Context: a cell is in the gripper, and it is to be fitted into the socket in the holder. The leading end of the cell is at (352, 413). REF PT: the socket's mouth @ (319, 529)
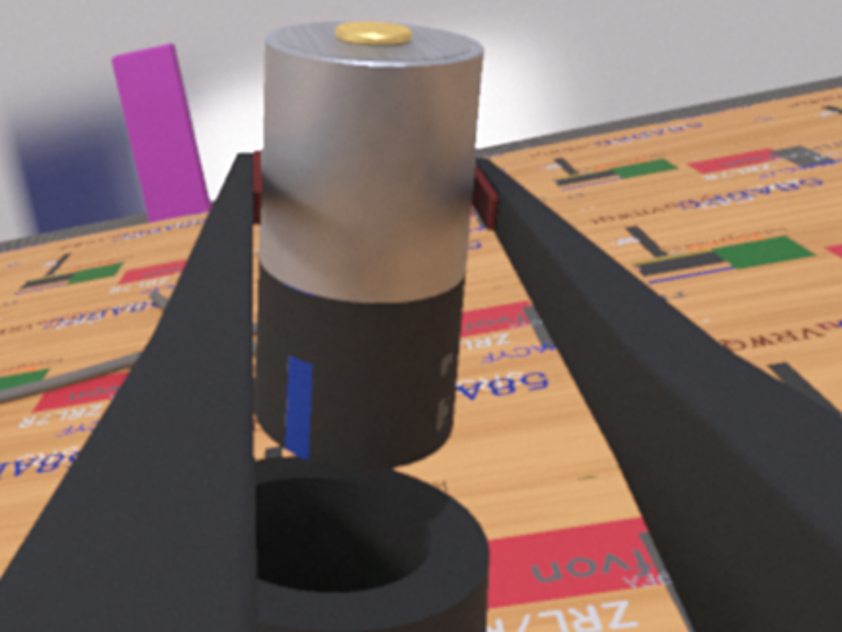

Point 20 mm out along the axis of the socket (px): (323, 371)
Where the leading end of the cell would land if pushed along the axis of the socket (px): (350, 496)
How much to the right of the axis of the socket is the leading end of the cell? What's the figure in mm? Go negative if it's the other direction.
3.8
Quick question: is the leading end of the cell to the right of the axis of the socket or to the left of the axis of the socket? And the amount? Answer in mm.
3.8 mm right
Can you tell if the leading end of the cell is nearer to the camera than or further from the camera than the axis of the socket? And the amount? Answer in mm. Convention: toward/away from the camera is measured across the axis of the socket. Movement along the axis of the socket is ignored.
9.1 mm further
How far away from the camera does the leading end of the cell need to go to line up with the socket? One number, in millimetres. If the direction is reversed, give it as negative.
-9.1
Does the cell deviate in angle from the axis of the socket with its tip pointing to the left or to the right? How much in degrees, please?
1° left
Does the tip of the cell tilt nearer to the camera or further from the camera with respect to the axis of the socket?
Further
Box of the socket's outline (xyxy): [208, 477, 431, 593]
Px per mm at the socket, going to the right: 8.1
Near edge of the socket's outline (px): (315, 592)
